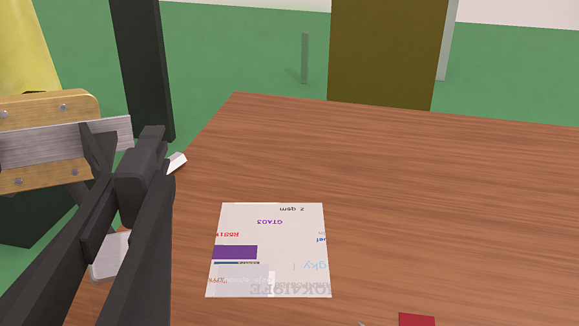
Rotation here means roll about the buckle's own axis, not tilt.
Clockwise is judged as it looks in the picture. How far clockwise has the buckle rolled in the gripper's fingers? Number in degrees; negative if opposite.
-3
